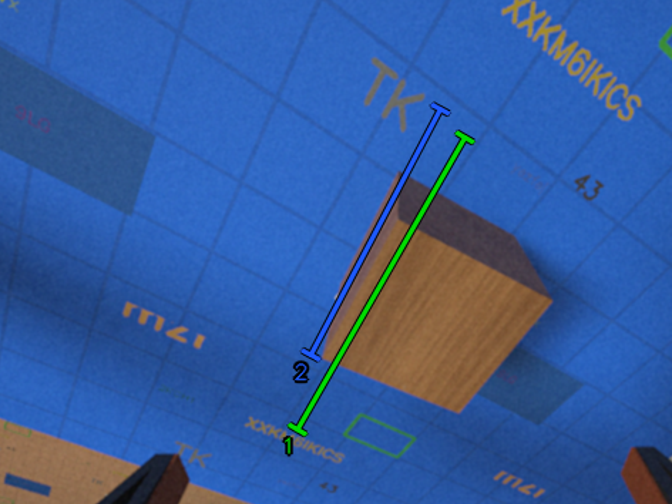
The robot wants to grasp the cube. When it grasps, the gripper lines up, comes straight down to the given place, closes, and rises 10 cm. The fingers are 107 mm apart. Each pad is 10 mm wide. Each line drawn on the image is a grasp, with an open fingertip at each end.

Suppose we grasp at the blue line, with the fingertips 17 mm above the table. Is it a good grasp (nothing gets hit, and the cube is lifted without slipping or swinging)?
Yes
